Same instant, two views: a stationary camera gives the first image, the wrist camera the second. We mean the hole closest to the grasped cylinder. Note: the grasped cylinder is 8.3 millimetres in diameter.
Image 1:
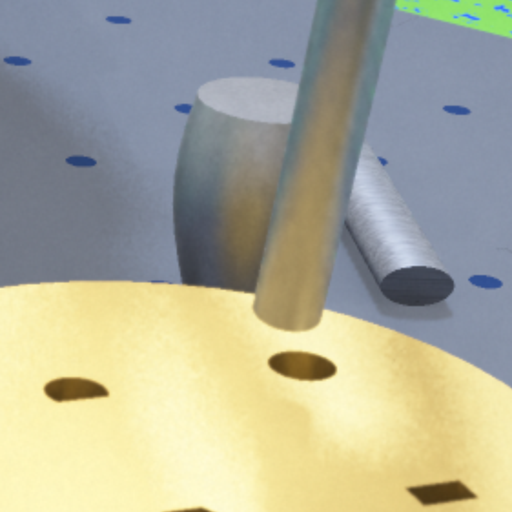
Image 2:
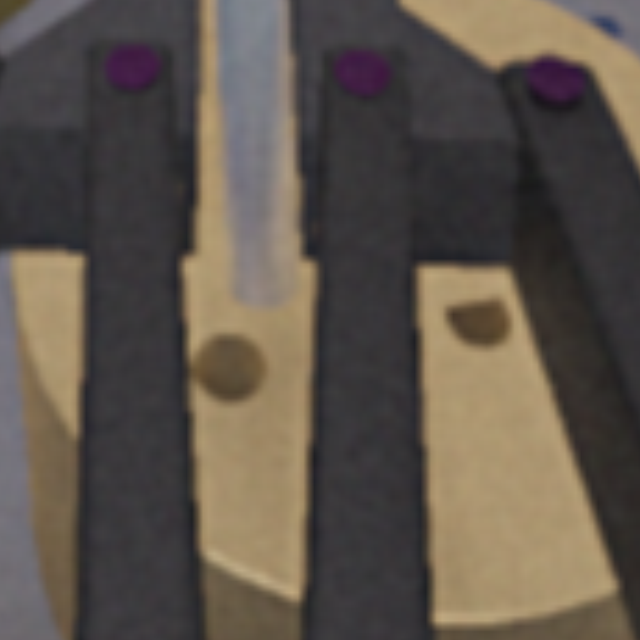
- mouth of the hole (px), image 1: [302, 365]
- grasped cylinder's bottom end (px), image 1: [287, 312]
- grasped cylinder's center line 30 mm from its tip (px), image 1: [337, 84]
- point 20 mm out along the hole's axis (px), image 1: [324, 211]
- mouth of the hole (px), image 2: [229, 367]
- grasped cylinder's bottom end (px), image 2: [262, 282]
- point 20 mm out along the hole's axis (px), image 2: [225, 230]
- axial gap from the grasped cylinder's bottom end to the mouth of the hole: 8.7 mm
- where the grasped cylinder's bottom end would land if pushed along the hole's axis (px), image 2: [263, 339]
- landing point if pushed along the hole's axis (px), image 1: [277, 378]

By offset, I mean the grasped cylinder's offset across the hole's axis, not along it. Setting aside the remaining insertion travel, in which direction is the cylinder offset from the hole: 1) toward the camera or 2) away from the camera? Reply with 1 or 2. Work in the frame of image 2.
2

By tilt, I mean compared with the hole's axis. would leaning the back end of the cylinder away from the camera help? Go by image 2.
no

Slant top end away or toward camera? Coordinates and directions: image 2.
toward

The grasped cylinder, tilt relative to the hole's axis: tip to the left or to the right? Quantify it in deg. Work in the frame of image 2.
right, 1 degree

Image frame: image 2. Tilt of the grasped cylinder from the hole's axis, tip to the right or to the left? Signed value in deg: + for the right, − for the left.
+1

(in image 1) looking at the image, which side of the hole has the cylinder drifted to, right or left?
left

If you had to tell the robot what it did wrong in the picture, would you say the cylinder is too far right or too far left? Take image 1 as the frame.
I'd say it's too far left.

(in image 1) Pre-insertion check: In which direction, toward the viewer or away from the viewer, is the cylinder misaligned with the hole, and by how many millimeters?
Toward the viewer, 4.5 mm
